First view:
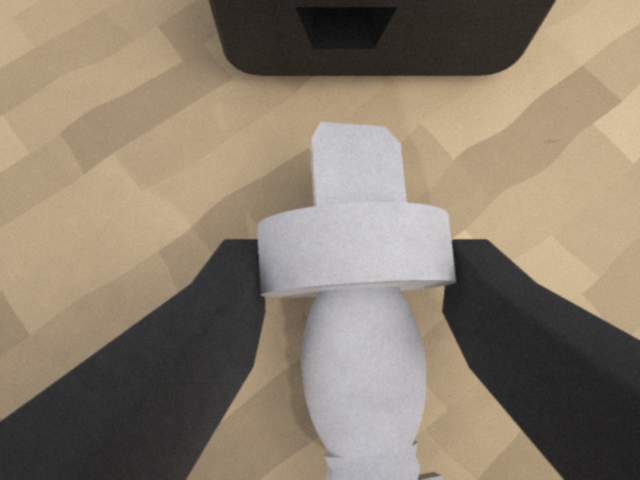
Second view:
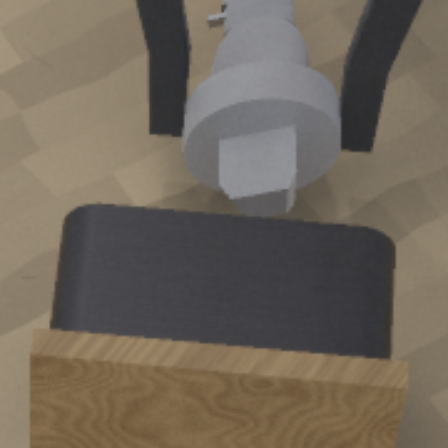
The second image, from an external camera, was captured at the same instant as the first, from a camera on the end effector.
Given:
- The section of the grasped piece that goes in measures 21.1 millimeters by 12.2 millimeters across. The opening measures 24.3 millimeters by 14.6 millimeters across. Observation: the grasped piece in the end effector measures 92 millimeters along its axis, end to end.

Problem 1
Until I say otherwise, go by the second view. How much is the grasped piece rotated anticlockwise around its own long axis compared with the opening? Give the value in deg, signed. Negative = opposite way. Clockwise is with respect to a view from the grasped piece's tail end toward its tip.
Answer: -17.5
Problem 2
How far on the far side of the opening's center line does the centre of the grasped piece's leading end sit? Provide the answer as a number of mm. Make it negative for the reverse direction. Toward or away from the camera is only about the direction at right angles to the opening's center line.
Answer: 0.3
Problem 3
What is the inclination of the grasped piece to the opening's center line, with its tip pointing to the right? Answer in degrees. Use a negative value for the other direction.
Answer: 4.1
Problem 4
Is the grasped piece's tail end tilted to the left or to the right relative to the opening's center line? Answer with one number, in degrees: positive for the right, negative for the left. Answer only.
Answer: -4.1
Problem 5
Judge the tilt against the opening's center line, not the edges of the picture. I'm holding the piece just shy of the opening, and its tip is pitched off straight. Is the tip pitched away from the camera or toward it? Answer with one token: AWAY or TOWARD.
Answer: TOWARD
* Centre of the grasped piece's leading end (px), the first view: (346, 132)
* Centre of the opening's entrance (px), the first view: (344, 29)
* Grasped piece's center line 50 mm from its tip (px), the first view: (364, 351)
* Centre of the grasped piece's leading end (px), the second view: (263, 205)
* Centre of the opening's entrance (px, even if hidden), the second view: (256, 291)
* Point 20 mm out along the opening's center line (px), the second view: (261, 230)
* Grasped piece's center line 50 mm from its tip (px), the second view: (260, 78)
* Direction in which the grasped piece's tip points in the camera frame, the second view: [-0.06, 0.78, -0.63]
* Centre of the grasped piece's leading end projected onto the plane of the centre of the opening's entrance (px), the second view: (256, 292)
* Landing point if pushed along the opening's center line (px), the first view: (344, 30)
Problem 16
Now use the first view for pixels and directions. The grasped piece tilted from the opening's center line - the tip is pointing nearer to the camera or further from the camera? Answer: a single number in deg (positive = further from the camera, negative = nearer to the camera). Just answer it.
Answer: -7.2
